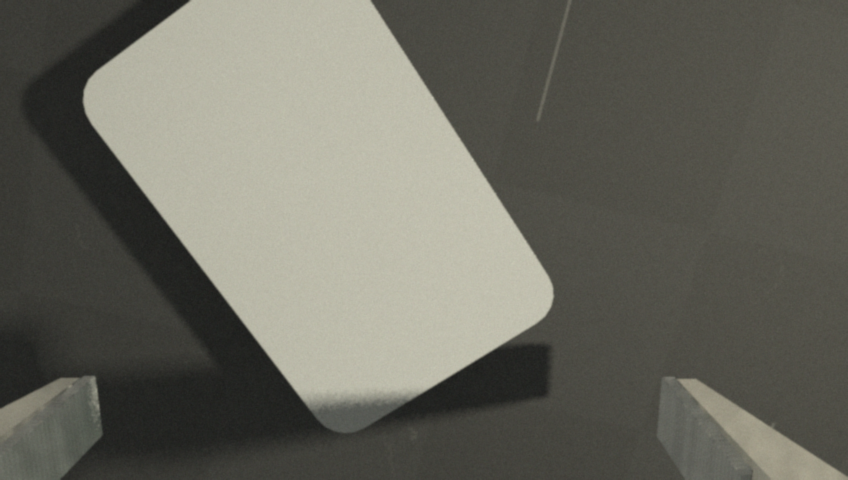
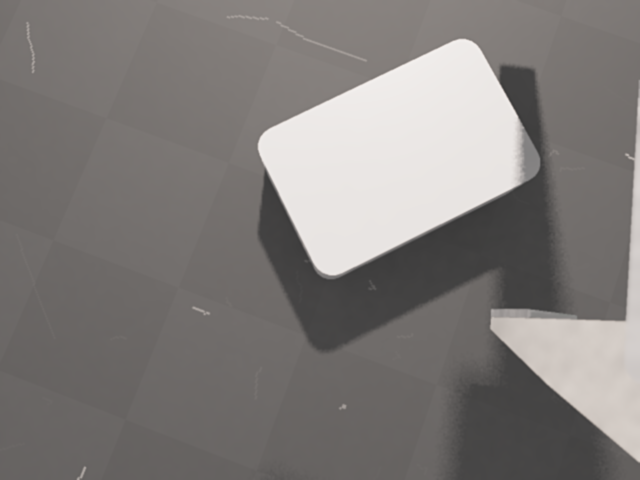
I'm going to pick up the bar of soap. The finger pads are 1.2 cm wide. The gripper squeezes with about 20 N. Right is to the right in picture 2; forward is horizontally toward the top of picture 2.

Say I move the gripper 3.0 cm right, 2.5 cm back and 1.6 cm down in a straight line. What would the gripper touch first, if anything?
Nothing
